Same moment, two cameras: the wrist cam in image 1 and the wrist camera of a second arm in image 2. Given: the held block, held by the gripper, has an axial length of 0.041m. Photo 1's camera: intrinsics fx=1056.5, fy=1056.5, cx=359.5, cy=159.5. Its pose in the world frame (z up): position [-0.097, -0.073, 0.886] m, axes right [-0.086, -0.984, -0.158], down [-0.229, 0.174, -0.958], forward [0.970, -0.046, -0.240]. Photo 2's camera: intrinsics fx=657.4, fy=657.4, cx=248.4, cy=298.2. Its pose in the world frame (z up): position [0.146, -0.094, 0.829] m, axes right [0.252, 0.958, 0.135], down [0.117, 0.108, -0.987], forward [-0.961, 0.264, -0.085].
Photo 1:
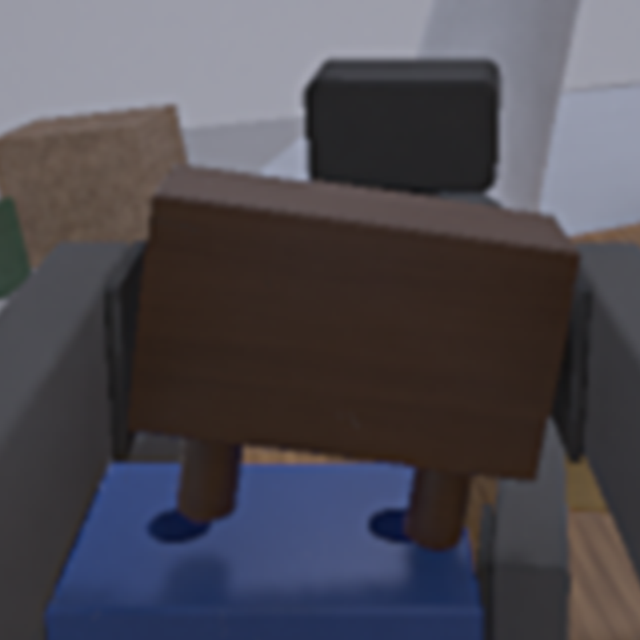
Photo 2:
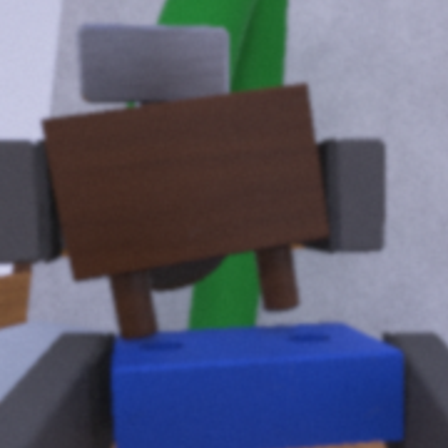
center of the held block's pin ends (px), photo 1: x=319, y=522
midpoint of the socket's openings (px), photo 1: x=289, y=525
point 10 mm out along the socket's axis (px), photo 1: x=288, y=454
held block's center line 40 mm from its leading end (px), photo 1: x=365, y=216
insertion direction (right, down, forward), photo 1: [0.00, 0.97, 0.23]
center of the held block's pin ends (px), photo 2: x=212, y=322
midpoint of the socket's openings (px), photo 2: x=236, y=342
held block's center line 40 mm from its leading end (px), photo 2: x=176, y=114
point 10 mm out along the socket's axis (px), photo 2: x=235, y=290
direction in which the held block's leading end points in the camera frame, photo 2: [0.16, 0.98, 0.15]
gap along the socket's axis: 3.3 mm
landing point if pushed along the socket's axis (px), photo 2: x=212, y=338
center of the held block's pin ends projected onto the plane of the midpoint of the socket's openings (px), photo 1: x=319, y=546
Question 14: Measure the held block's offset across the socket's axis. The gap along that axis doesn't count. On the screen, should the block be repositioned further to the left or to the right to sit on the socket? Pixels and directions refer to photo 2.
It should be repositioned further to the right.
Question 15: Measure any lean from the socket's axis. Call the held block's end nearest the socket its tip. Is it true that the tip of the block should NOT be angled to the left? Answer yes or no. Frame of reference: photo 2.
no
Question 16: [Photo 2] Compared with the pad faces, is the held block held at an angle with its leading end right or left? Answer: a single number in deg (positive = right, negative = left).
8
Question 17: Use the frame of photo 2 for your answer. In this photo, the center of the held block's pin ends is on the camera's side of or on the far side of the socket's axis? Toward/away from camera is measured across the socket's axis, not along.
far side
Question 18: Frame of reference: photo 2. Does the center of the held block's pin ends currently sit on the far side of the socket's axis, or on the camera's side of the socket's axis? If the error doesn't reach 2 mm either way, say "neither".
far side
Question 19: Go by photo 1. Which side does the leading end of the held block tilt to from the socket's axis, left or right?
left
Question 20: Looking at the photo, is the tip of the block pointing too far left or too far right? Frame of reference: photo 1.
It's pointing too far left.
